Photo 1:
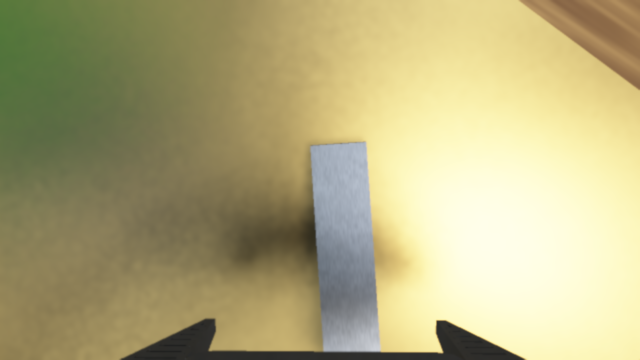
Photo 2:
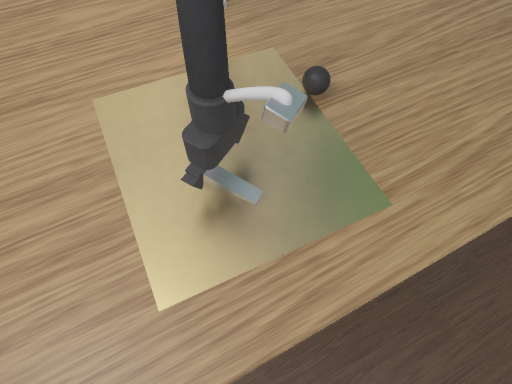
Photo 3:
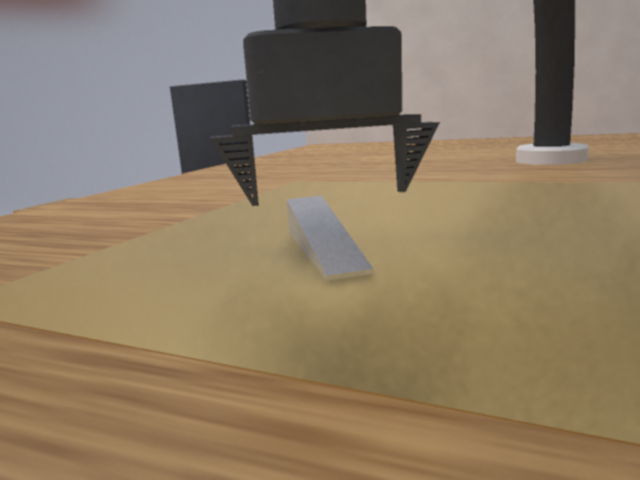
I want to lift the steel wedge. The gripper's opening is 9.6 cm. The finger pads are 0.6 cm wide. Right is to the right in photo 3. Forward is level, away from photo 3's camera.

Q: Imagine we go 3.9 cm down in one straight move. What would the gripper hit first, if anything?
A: The table
